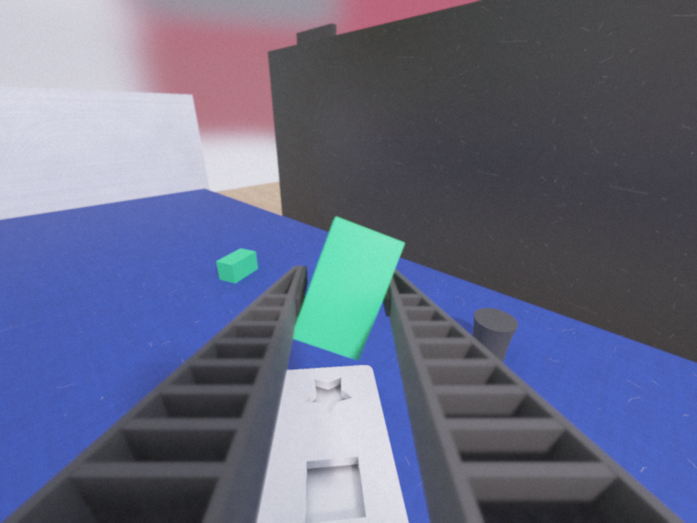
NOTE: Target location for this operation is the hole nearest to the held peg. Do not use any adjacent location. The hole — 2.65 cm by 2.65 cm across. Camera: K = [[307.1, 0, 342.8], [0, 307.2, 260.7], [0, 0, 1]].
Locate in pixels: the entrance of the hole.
[334, 487]
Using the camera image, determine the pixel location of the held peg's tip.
[325, 337]
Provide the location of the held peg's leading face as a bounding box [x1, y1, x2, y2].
[291, 317, 359, 360]
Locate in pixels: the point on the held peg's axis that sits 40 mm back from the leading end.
[364, 232]
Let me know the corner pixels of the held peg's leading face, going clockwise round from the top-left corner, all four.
[297, 317], [352, 336], [359, 360], [291, 337]
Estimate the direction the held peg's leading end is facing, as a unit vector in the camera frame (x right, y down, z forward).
[-0.35, 0.93, 0.06]
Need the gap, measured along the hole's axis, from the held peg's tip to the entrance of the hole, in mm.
87 mm
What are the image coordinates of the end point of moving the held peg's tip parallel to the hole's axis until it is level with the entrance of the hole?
[329, 481]
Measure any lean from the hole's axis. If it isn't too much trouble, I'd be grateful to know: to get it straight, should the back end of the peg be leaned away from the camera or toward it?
Toward
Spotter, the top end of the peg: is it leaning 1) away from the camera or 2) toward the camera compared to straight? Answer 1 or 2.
1
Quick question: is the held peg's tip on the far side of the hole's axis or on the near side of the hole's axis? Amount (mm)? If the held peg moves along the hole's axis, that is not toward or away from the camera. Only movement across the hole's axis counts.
far side, 2 mm
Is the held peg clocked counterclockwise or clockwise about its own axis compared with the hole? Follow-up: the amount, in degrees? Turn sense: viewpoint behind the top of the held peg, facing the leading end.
clockwise, 5°
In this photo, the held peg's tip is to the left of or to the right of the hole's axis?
left
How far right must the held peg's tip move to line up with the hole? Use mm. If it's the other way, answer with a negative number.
+2
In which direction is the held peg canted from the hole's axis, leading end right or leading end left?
left
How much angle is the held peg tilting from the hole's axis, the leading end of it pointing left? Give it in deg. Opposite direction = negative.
+22
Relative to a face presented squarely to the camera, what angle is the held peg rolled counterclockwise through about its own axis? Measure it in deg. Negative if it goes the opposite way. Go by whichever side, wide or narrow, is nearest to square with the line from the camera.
+7
